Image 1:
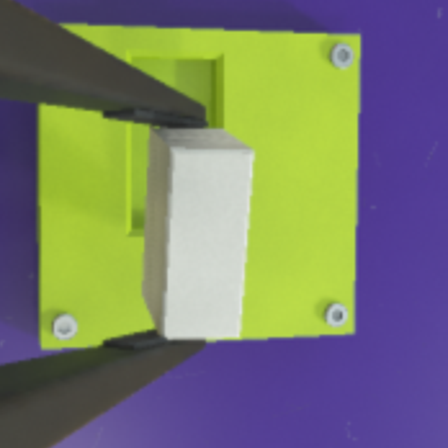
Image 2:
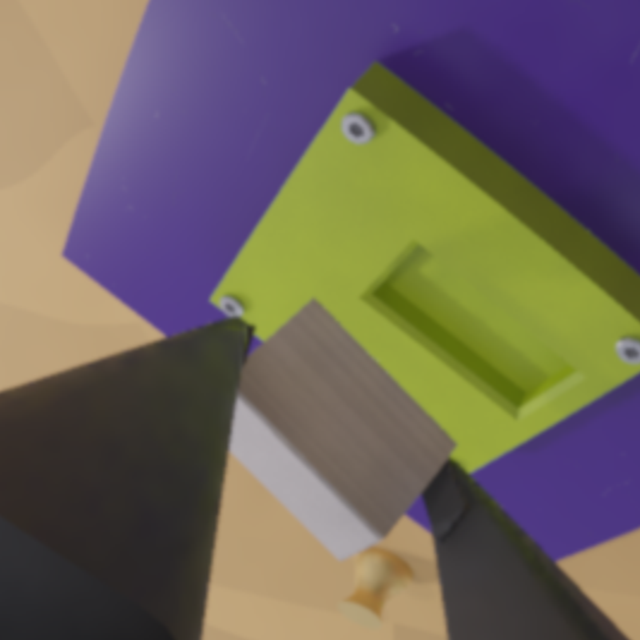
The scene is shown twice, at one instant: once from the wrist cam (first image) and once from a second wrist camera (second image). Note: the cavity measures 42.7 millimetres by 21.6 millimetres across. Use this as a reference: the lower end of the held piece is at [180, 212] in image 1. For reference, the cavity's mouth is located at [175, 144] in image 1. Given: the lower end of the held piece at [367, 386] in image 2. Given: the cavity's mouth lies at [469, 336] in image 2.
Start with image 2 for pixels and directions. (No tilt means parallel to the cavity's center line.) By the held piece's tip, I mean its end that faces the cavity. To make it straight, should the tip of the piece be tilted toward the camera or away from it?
The tip should be tilted 4° toward the camera.
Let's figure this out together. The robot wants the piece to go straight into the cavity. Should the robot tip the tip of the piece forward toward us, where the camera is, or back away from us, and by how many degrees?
Forward toward us, 4 degrees.
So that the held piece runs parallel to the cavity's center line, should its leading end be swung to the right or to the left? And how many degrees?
Left, 9°
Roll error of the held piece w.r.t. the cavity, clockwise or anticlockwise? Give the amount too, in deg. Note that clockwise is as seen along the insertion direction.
Clockwise, 1°
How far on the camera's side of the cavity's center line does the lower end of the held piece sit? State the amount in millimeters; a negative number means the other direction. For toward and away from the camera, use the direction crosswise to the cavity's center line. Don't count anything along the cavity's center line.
+9
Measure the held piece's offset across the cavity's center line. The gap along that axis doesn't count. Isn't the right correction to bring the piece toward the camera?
No
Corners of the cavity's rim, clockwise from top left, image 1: [132, 55], [218, 58], [216, 228], [132, 230]
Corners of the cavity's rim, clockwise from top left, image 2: [415, 248], [575, 376], [516, 414], [367, 298]
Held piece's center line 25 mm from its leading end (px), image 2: [286, 473]
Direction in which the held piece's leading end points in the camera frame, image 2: [0.57, -0.55, 0.62]
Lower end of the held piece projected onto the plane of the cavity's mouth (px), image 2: [430, 282]
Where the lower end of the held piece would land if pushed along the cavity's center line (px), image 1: [153, 201]
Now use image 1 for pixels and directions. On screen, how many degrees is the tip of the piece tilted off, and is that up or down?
10°, up
